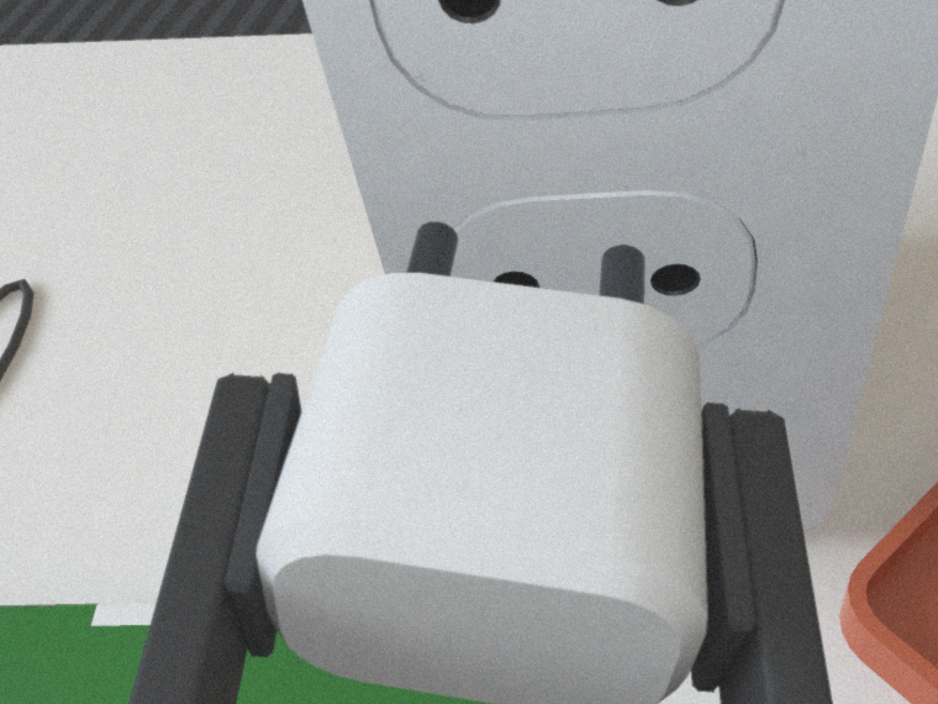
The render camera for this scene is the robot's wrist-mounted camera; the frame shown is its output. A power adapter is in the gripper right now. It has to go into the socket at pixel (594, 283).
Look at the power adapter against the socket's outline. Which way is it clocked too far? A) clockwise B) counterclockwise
A

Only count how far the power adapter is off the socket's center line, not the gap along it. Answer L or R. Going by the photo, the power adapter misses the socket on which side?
L

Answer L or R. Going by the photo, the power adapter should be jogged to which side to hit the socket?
R

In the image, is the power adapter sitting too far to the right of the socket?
No

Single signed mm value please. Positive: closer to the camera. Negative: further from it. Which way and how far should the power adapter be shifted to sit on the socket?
-17.2

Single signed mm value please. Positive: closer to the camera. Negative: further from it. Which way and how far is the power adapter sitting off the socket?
17.2

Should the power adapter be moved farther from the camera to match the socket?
Yes

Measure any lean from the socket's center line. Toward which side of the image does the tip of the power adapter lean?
Right

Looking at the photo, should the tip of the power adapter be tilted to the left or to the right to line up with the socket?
To the left.

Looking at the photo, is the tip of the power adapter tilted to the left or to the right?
To the right.

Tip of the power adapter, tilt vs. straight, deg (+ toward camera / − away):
-6°
